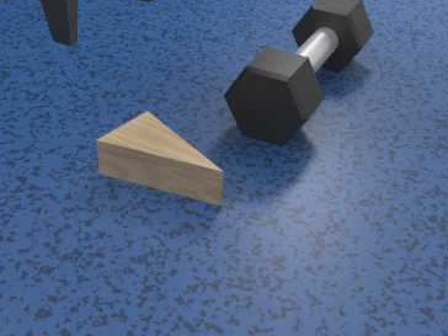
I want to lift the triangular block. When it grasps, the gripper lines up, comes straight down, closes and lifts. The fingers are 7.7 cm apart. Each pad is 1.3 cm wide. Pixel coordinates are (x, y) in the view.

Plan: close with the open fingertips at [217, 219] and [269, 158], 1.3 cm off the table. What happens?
The fingers miss it, and close on air.
